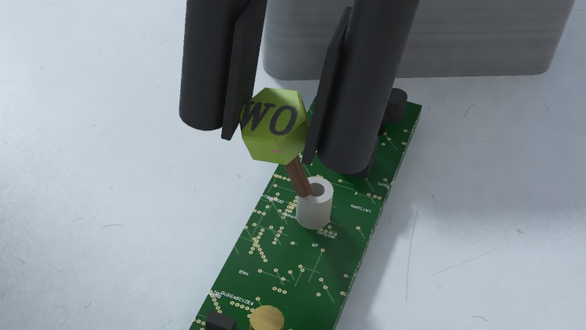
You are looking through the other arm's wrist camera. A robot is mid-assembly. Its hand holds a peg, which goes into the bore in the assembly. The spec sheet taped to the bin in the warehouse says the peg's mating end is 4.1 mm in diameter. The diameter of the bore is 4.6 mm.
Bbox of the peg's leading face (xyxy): [296, 183, 311, 197]
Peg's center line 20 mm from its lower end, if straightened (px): (309, 133)
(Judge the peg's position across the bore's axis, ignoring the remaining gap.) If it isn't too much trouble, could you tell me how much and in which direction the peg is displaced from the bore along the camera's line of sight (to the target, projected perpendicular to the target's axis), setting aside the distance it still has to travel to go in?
1.4 mm toward the camera
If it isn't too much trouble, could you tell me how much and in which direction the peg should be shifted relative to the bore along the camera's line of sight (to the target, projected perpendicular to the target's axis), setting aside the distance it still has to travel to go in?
1.4 mm away from the camera
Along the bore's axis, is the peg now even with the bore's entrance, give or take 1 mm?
Yes
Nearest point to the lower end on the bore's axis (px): (315, 187)
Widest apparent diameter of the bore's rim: 18 px
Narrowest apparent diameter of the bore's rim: 14 px
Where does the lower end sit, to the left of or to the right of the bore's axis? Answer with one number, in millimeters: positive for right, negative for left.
-2.9
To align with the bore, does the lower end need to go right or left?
Right
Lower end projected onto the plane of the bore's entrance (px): (303, 192)
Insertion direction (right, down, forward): [-0.01, 0.66, 0.75]
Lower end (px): (303, 190)
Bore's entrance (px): (315, 189)
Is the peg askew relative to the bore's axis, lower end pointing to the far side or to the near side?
Far side
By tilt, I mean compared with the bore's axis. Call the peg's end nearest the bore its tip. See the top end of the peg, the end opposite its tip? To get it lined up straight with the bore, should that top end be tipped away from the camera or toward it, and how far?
Away from the camera, 10 degrees.
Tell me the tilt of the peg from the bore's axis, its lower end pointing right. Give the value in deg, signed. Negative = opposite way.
+16
